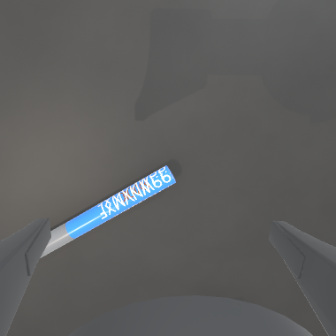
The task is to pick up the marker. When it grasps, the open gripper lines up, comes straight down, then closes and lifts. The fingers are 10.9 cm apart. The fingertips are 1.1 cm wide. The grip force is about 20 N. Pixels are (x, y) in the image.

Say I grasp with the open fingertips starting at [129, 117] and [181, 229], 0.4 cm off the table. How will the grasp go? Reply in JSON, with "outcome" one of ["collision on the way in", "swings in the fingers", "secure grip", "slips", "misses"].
{"outcome": "secure grip"}
